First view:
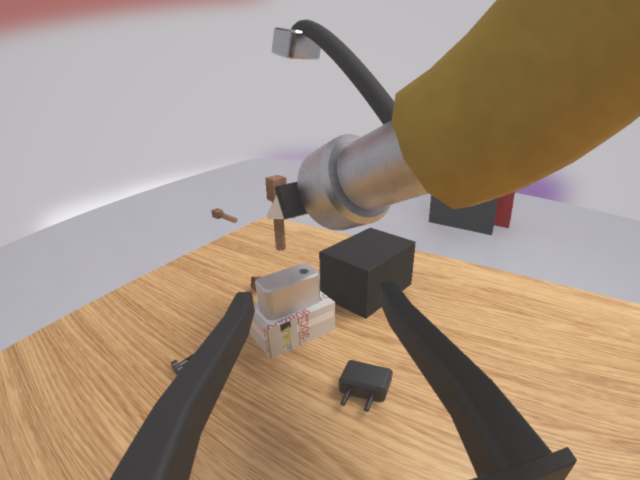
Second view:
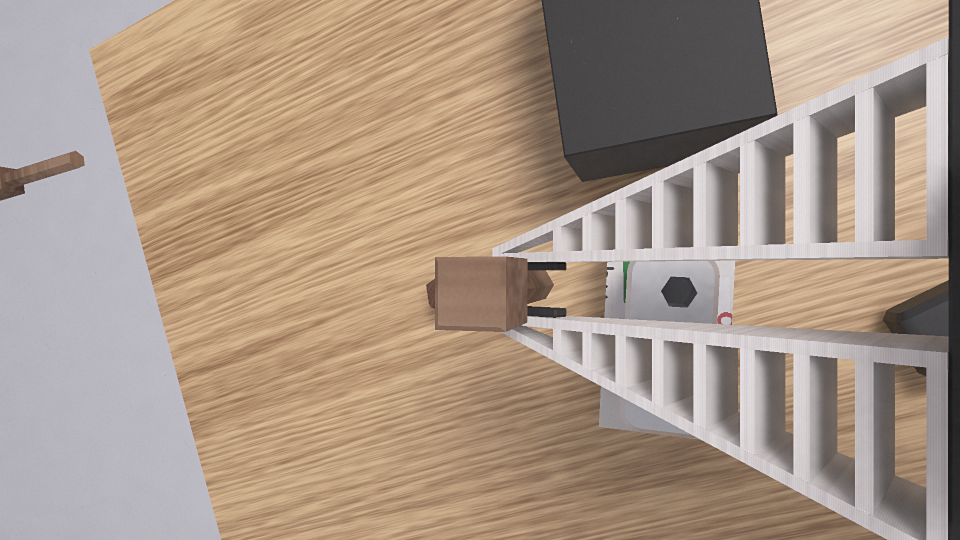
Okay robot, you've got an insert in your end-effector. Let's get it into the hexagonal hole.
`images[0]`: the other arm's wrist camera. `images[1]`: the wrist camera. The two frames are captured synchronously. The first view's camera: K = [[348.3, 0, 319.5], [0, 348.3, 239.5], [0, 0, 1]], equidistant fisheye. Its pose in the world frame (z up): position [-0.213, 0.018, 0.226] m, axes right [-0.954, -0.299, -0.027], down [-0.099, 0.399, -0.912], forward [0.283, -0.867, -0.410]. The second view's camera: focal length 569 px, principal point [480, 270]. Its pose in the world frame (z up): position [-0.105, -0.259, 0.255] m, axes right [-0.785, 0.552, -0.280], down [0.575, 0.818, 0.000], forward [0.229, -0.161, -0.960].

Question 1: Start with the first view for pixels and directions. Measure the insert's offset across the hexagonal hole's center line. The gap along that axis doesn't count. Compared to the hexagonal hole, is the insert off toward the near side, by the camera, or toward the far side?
Toward the far side, 38.2 mm.
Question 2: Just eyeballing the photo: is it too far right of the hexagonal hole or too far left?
It's too far left.
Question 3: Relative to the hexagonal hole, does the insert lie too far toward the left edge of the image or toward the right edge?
It lies too far toward the left edge.
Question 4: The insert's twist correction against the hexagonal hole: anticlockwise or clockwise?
The twist correction is clockwise.
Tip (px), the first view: [280, 248]
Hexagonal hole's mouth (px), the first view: [303, 271]
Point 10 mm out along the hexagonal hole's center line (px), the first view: [303, 261]
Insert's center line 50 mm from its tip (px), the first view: [277, 202]
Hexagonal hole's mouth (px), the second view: [679, 292]
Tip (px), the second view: [538, 284]
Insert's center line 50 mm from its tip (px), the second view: [499, 289]
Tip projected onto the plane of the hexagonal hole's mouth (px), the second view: [541, 284]
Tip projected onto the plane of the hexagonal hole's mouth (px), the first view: [281, 254]
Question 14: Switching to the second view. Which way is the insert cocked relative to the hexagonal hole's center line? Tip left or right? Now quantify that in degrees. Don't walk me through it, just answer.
0 degrees
